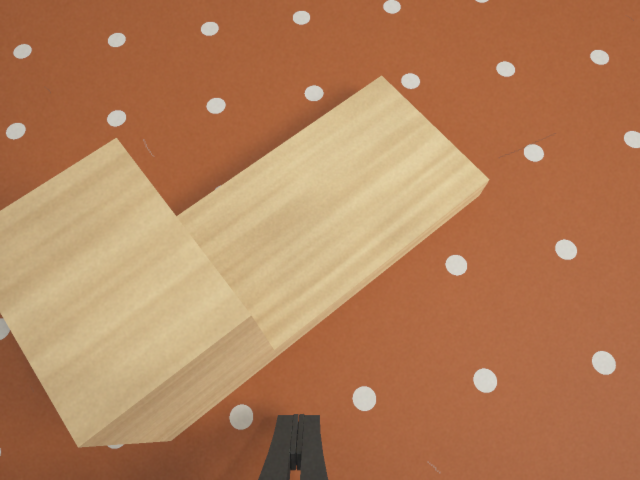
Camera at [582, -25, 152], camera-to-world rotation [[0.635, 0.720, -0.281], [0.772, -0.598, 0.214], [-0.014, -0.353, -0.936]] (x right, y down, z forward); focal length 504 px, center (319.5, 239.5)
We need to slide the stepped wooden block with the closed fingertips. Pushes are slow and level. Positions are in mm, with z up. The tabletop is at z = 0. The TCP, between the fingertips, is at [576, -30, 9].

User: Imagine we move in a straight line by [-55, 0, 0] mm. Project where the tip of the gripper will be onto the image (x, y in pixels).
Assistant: [183, 271]

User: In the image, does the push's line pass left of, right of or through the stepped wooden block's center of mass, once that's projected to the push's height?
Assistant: Left of it

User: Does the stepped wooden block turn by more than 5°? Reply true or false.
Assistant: true

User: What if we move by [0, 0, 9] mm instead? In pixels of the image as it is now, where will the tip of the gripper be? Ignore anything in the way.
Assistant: [297, 421]

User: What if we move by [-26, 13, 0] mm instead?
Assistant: [277, 318]

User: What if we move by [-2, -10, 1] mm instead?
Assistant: [262, 442]

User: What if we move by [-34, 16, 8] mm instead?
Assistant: [267, 282]
